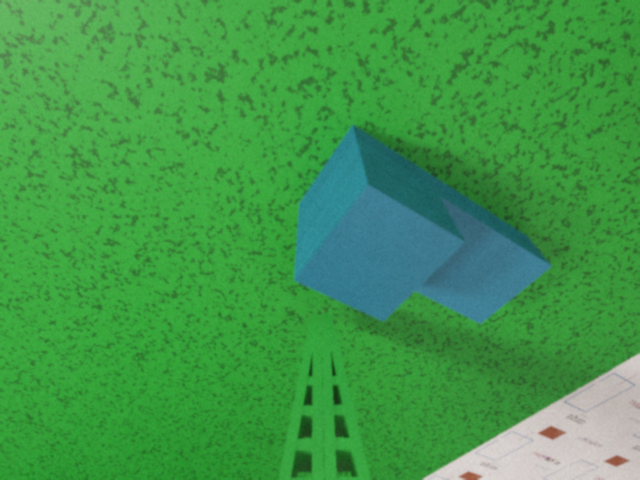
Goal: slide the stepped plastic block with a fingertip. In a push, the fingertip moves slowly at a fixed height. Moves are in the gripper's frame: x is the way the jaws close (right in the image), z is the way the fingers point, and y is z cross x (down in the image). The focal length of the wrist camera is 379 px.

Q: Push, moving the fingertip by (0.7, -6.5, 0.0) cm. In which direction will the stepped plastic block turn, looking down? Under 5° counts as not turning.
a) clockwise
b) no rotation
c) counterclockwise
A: a

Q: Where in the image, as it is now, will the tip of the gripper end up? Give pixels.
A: (341, 168)
